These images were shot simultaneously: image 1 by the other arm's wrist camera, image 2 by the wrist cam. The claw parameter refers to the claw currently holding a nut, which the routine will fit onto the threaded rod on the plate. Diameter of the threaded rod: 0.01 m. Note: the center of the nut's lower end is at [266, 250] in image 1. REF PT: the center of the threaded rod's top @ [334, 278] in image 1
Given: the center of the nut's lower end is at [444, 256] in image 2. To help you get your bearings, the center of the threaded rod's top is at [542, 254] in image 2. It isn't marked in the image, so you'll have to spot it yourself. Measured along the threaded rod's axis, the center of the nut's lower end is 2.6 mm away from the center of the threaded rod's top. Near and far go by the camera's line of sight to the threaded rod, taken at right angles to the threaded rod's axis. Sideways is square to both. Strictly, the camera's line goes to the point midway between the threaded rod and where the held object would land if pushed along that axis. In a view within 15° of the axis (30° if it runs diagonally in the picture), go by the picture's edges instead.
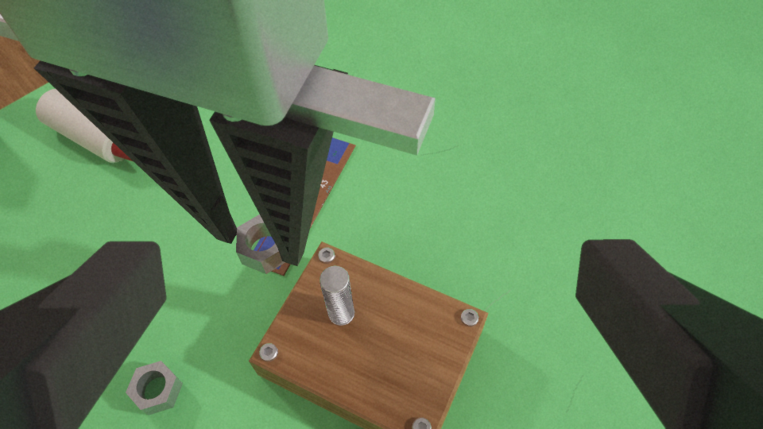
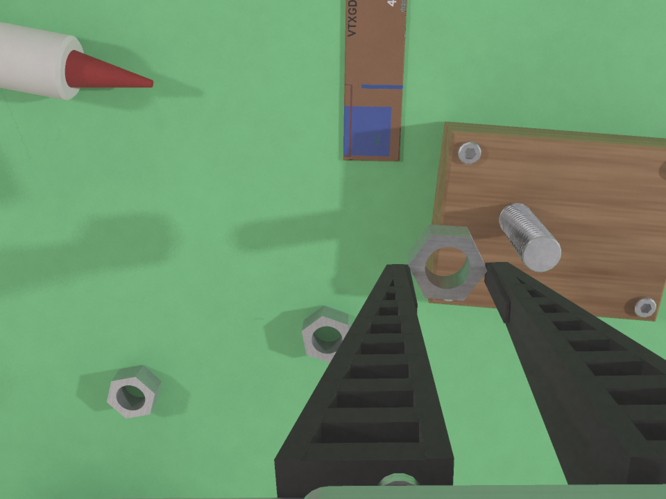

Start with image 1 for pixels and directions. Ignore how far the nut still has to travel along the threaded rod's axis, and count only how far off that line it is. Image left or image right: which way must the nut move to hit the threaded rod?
Image right

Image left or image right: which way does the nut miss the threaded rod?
Image left

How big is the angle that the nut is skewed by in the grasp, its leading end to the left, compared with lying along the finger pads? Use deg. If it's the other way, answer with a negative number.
-3

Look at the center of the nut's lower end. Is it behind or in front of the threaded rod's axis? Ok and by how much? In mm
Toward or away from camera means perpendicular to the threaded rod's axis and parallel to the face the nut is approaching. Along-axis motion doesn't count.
behind, 16.3 mm
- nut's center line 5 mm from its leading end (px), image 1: [263, 242]
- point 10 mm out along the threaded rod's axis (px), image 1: [331, 264]
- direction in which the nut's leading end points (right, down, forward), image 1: [0.04, 0.55, 0.84]
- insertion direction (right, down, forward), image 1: [0.02, 0.52, 0.85]
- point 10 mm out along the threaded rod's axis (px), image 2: [553, 269]
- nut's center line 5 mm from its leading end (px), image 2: [446, 263]
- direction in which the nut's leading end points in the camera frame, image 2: [0.08, -0.33, 0.94]
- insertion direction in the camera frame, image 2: [0.05, -0.35, 0.94]
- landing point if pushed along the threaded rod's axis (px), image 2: [443, 252]
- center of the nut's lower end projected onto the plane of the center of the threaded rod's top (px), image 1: [268, 253]
